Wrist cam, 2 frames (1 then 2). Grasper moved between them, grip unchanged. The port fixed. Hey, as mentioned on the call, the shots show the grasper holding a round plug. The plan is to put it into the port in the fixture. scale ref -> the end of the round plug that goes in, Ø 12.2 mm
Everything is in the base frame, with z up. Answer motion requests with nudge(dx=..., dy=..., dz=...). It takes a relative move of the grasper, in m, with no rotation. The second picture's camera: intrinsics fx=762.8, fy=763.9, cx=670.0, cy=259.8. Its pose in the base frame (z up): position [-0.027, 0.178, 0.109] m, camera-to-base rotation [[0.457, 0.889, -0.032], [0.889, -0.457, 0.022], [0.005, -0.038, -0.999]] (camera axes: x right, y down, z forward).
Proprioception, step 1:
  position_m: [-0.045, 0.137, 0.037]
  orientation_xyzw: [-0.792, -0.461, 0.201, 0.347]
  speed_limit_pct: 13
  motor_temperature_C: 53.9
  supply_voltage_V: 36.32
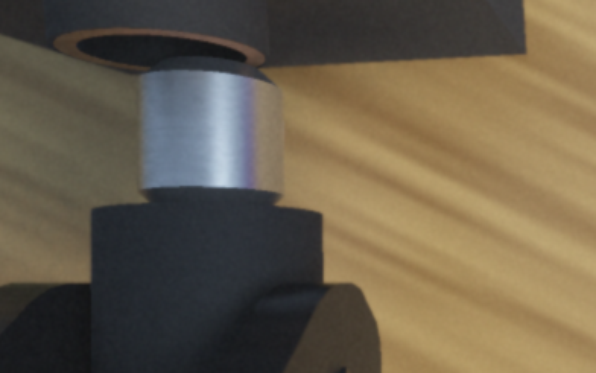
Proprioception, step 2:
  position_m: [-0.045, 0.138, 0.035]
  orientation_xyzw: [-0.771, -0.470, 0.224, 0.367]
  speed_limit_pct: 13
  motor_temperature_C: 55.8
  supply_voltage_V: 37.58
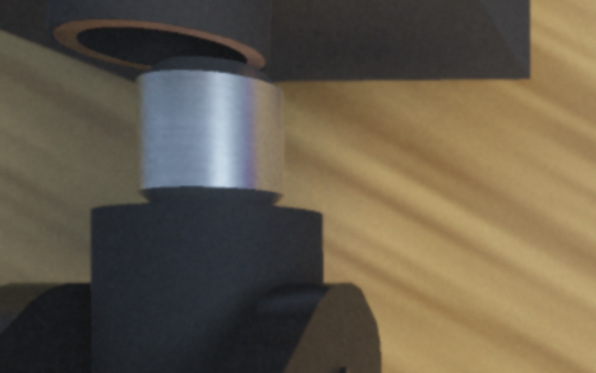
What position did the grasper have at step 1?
[-0.045, 0.137, 0.037]
